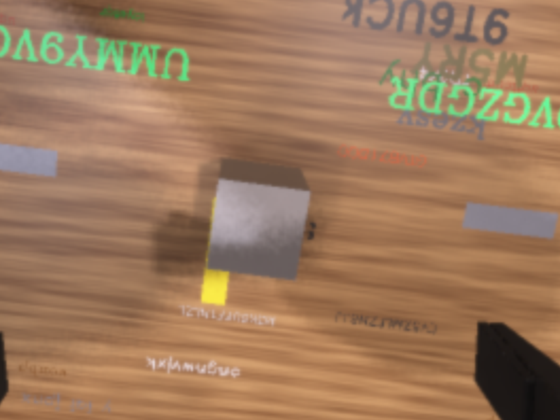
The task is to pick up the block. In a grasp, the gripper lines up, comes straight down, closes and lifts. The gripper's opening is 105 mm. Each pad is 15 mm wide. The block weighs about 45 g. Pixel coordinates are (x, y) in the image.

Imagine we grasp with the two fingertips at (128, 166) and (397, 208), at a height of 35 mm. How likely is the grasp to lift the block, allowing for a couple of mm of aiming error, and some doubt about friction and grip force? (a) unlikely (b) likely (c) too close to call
c
